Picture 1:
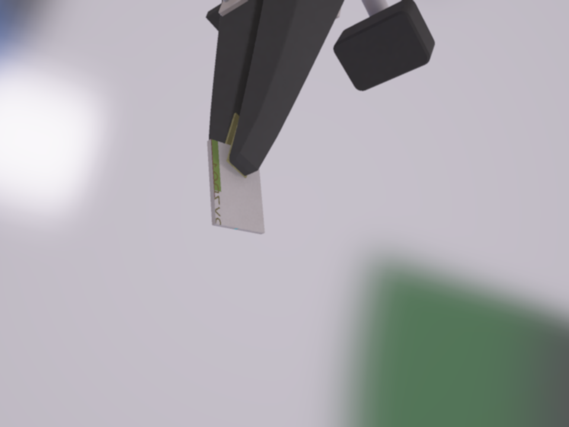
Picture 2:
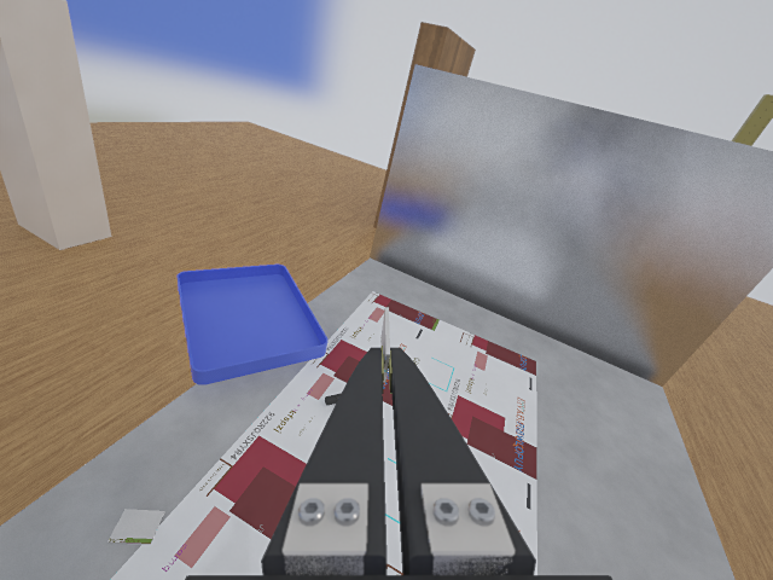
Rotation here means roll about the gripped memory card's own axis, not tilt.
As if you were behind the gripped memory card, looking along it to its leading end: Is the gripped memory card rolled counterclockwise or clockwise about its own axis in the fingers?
clockwise
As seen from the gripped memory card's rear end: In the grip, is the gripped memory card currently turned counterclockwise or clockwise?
clockwise
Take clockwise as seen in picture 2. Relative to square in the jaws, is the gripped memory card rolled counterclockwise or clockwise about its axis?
clockwise
